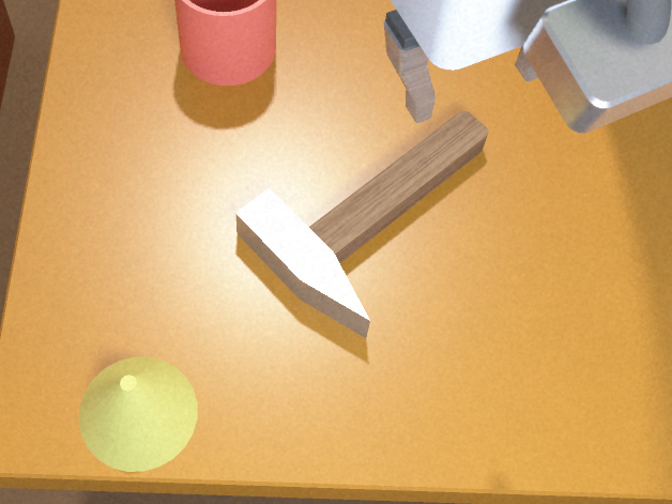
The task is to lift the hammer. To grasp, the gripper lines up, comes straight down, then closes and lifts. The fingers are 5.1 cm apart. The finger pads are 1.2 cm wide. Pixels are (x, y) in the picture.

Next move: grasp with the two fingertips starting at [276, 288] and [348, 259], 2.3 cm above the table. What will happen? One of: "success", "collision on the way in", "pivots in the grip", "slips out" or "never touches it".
success
